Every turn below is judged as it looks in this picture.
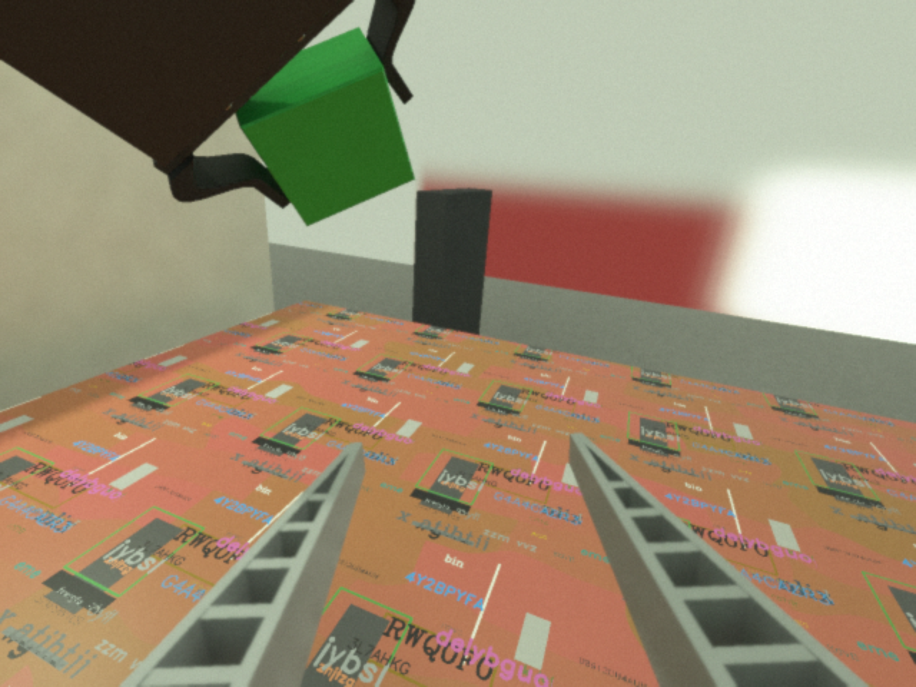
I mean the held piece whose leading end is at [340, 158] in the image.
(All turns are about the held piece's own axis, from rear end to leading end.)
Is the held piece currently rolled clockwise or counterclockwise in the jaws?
Clockwise
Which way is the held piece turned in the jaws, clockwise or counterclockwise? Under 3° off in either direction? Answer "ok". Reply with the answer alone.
Clockwise
